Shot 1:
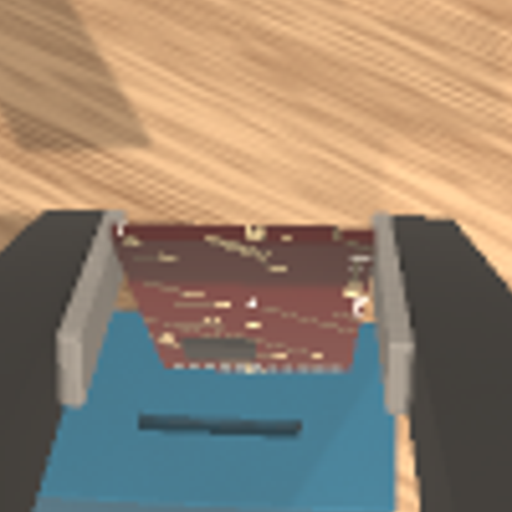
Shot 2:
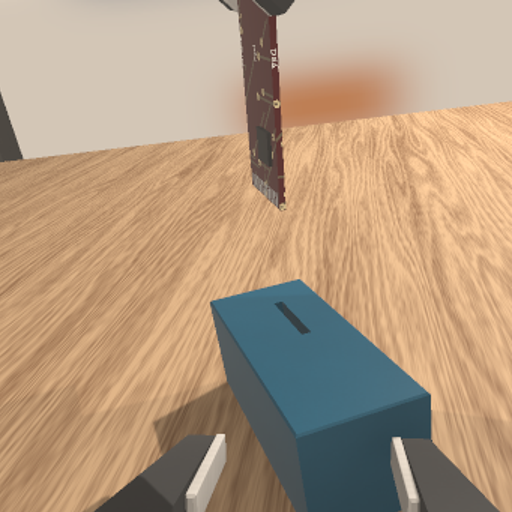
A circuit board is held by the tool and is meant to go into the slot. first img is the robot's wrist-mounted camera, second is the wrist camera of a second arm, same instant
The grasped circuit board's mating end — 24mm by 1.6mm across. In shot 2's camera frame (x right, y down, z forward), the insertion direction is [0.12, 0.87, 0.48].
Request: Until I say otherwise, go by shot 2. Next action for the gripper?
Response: Swing the circuit board's top 5° left and 5° to the far side, pivoting on its tip. Move the circuit board 1.3 mm right and 2.7 mm to the near side. Then slide it straight in.
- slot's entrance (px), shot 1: [219, 426]
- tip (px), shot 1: [257, 365]
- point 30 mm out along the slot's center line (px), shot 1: [232, 375]
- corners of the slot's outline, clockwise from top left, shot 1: [138, 413], [300, 421], [300, 437], [137, 429]
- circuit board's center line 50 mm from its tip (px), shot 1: [244, 249]
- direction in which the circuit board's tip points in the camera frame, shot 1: [0.02, 0.44, 0.90]
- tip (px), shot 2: [268, 197]
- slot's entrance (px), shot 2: [291, 316]
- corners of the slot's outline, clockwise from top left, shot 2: [273, 303], [282, 301], [311, 332], [301, 334]
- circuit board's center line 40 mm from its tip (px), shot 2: [256, 21]
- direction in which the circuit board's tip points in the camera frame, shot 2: [0.03, 0.83, 0.55]
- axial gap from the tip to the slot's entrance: 33.8 mm
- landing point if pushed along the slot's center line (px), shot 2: [286, 313]
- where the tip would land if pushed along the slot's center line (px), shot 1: [238, 423]
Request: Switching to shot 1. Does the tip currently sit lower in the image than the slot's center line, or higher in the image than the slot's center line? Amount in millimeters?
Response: higher, 0.5 mm
